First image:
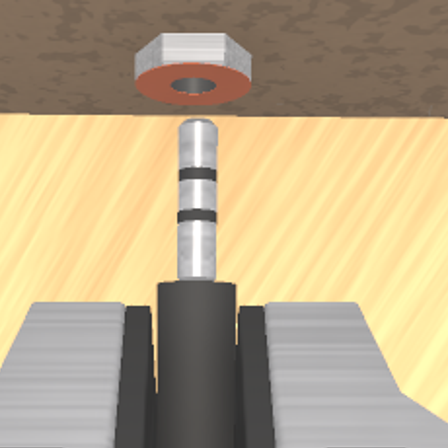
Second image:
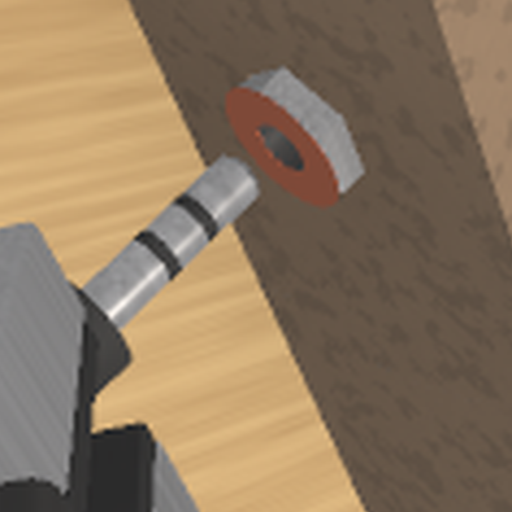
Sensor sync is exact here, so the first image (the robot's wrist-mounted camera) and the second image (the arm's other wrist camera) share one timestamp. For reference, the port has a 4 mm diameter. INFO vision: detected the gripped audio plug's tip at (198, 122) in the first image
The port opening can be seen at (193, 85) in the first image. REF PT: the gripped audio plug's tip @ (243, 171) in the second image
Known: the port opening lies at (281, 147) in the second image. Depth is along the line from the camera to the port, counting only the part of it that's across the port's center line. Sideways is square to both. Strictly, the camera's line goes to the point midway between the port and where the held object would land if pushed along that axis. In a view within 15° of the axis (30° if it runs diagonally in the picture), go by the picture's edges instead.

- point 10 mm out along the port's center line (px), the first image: (192, 206)
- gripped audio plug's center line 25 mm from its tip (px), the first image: (195, 405)
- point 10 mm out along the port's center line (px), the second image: (174, 250)
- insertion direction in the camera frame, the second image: [0.68, -0.61, 0.40]
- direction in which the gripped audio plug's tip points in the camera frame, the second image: [0.68, -0.61, 0.40]
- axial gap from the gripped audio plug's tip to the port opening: 2.6 mm
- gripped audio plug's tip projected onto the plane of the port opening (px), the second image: (270, 146)
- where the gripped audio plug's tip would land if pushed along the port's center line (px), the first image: (198, 90)

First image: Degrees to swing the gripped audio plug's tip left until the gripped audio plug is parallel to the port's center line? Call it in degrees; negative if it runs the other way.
0

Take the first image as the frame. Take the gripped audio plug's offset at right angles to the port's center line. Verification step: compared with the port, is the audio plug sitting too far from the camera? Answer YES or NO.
YES

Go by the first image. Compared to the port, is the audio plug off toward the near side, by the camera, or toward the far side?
Toward the far side, 1.2 mm.

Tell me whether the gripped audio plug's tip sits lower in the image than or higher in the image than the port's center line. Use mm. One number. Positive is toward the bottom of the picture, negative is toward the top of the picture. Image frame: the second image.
-0.6
